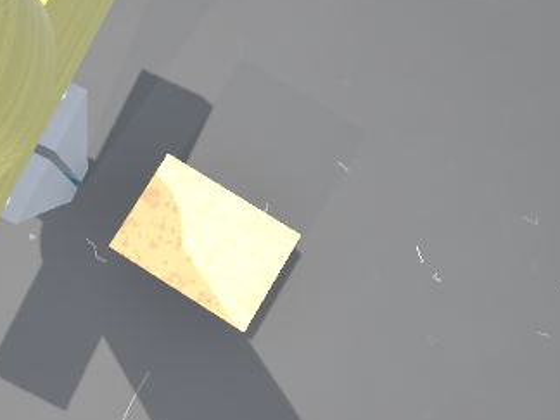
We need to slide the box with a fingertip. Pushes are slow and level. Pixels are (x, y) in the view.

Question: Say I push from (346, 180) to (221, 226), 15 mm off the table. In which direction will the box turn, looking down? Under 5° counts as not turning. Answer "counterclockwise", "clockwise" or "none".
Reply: none
